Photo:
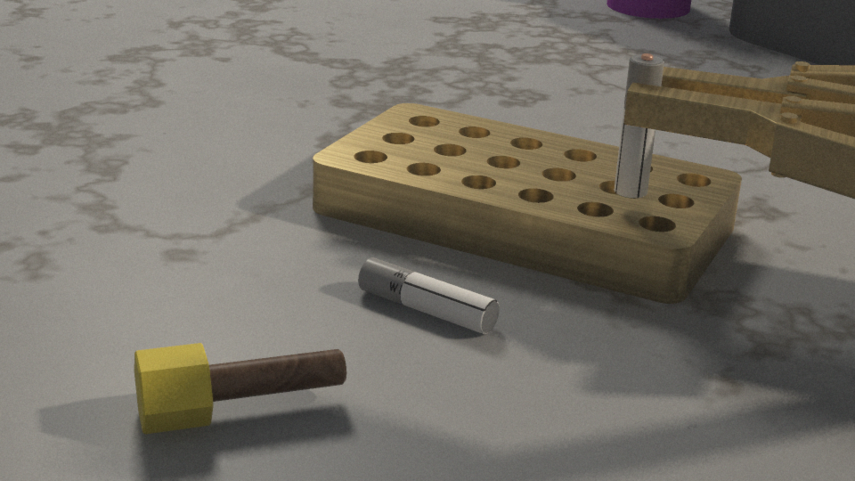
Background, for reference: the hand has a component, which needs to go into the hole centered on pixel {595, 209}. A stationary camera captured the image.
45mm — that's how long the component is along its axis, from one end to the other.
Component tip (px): (630, 192)
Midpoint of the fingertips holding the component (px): (634, 93)
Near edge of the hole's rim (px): (594, 216)
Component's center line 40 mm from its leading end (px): (645, 71)
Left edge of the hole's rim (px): (577, 207)
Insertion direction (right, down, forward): [-0.04, 0.90, 0.44]
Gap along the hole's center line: 5.6 mm
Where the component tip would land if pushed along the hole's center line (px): (628, 208)
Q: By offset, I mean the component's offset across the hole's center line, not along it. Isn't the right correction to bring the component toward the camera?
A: Yes
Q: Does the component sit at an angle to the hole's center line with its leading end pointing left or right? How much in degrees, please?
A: 0.0 degrees
